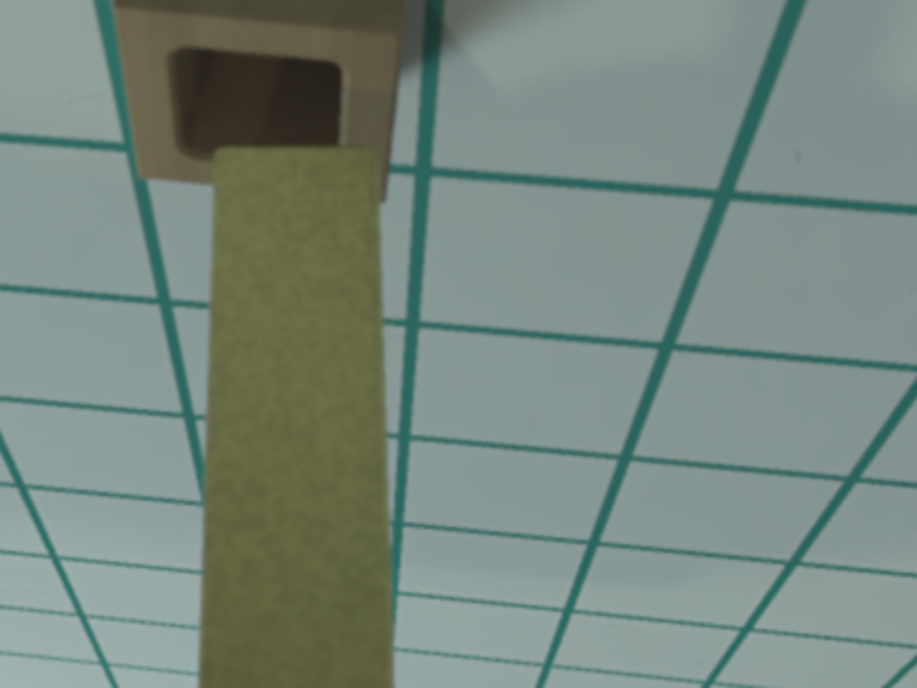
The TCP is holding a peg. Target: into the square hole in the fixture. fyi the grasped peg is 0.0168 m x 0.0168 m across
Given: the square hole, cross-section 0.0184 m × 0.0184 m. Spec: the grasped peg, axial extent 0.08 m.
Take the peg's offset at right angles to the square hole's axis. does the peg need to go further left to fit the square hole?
yes
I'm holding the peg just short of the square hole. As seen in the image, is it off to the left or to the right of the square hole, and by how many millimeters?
To the right, 5.4 mm
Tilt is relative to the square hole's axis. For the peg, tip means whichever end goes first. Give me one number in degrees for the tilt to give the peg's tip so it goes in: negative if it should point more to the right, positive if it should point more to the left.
-7°
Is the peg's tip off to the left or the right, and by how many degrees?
The left, 7°
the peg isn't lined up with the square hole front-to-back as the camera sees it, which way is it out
forward, toward the camera
